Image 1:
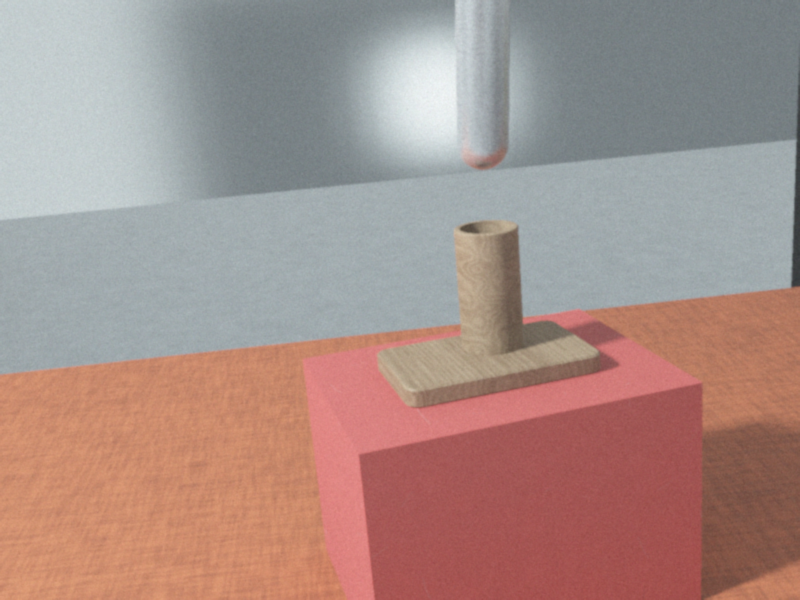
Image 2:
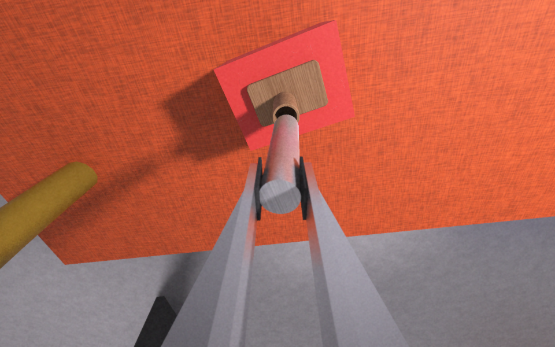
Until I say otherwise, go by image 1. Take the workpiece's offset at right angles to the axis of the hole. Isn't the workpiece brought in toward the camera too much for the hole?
Yes
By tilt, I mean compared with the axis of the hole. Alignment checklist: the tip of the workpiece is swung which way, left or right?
left
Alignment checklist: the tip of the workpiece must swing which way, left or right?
right
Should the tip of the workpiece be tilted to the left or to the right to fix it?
The tip should be tilted to the right.
